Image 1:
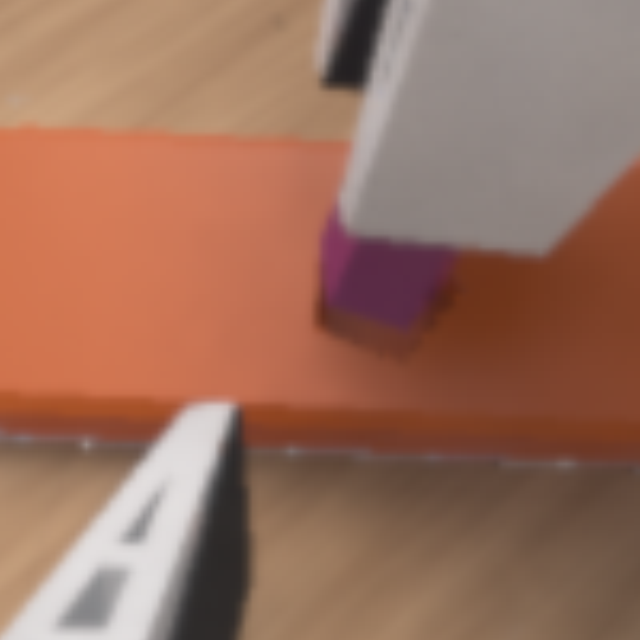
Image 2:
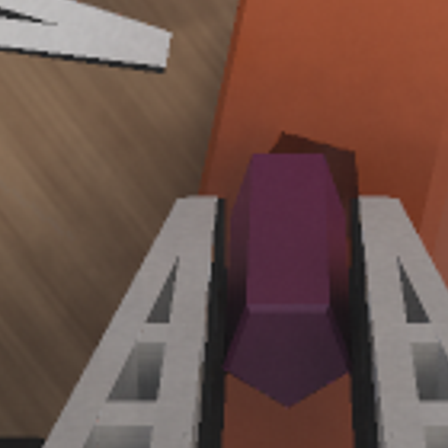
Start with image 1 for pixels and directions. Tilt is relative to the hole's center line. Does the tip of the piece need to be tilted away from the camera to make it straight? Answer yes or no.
yes
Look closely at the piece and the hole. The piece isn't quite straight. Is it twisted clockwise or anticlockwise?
anticlockwise
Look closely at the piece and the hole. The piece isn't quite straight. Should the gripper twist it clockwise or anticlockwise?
clockwise
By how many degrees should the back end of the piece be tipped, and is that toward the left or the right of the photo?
24°, toward the left.
